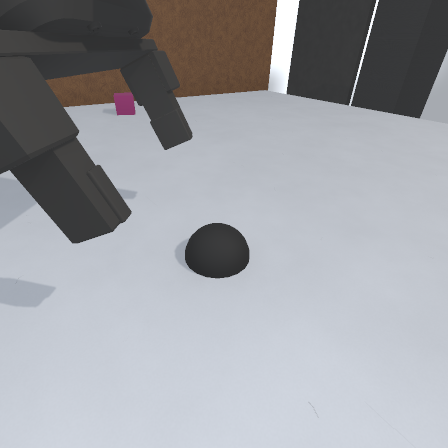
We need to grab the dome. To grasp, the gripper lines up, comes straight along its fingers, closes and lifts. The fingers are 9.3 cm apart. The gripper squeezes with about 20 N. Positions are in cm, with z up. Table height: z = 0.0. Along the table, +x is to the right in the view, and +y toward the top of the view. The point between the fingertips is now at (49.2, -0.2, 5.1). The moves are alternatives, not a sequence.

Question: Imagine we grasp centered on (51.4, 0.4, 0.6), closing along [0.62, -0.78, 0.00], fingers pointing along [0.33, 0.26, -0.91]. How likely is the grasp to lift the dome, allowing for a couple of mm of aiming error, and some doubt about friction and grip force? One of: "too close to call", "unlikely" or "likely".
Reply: too close to call

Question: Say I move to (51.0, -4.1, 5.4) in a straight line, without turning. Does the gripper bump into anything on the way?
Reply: No
